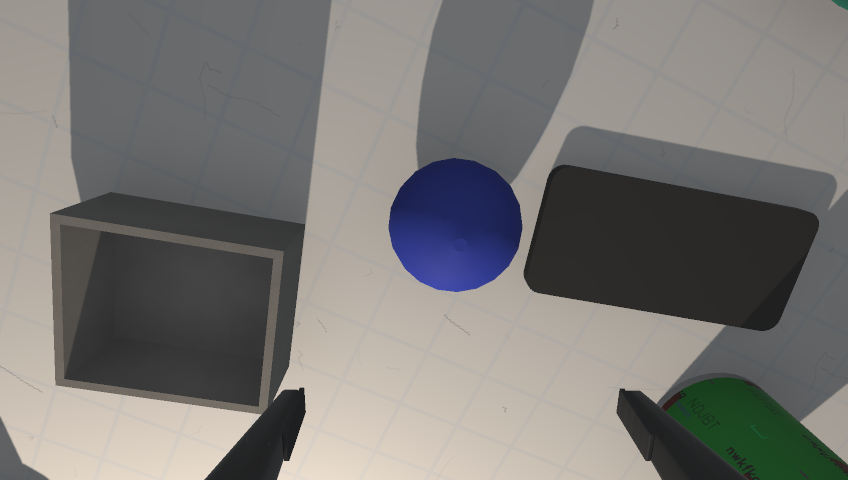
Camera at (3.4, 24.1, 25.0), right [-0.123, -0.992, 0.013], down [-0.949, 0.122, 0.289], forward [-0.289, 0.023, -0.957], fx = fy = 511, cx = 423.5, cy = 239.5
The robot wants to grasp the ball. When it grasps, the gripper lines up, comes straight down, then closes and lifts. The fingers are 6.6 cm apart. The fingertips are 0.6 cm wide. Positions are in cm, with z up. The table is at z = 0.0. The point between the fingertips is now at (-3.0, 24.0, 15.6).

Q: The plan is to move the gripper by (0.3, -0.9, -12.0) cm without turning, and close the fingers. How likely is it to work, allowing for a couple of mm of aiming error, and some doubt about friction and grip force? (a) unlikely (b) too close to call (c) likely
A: c

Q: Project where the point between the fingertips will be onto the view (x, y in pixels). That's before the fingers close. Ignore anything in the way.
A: (458, 228)

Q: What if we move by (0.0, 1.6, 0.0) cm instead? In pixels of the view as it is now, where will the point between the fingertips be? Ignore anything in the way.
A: (387, 408)

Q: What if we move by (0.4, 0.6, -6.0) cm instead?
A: (427, 281)

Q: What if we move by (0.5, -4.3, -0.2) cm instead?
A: (664, 348)

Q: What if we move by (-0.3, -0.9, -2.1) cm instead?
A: (492, 356)

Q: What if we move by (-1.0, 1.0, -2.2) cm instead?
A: (420, 387)

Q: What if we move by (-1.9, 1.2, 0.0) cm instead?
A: (417, 477)

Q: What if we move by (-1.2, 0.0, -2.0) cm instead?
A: (460, 395)
